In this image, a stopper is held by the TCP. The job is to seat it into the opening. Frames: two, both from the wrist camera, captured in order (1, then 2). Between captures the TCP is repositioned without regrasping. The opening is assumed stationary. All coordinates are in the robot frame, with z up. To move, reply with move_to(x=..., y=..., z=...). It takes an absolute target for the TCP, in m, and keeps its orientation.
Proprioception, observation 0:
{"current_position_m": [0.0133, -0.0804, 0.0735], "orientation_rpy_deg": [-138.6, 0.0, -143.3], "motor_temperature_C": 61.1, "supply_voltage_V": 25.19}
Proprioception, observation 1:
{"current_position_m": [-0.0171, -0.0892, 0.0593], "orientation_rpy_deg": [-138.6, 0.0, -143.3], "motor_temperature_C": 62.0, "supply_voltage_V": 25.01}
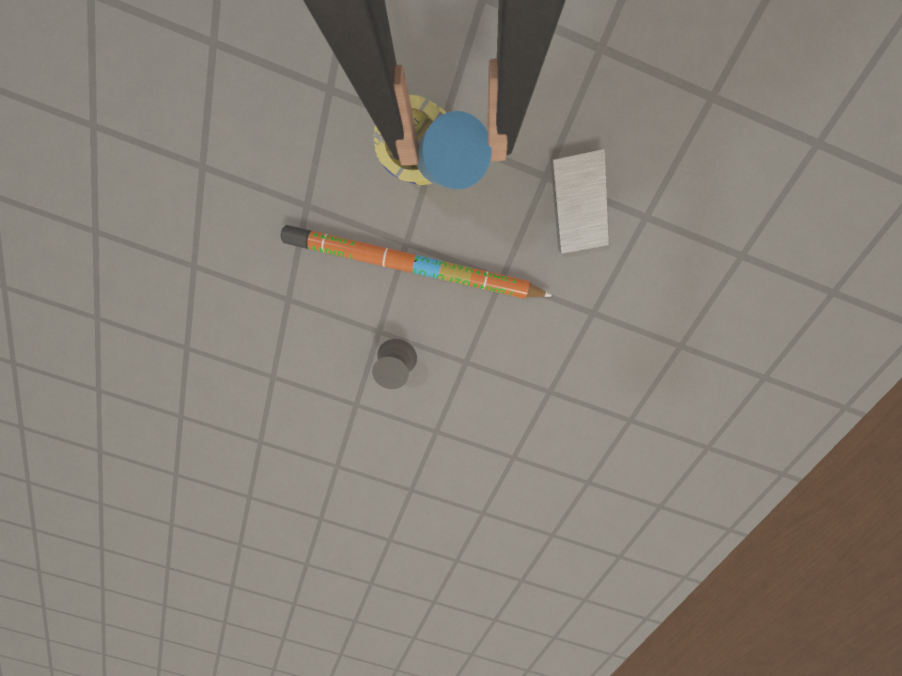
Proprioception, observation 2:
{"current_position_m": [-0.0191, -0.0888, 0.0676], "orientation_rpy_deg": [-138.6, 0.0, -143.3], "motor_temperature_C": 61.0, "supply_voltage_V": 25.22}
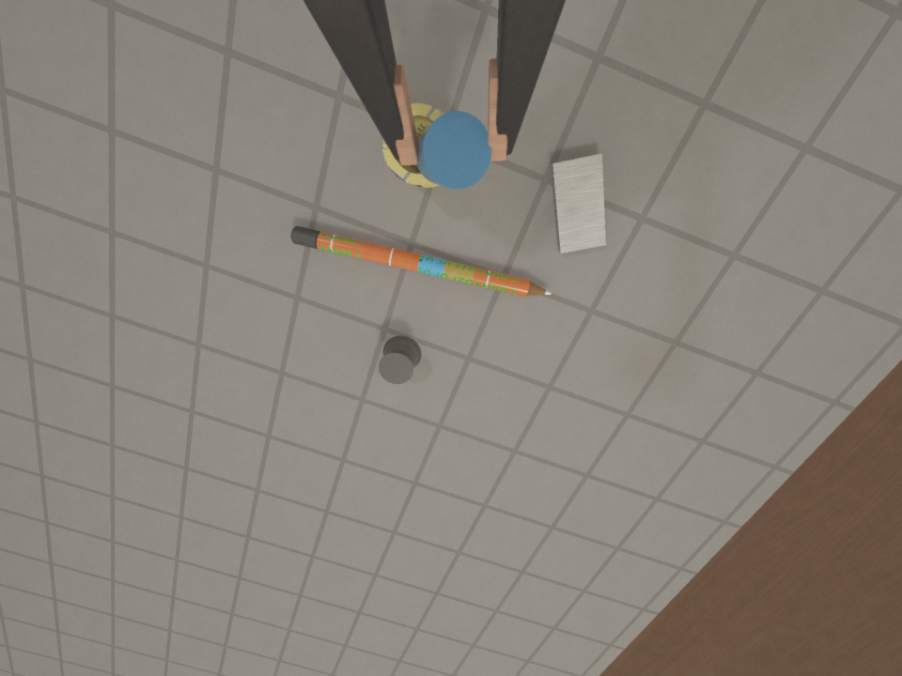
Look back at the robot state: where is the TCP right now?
[-0.0191, -0.0888, 0.0676]

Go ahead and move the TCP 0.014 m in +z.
move_to(x=-0.0191, y=-0.0888, z=0.0816)

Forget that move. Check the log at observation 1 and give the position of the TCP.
[-0.0171, -0.0892, 0.0593]
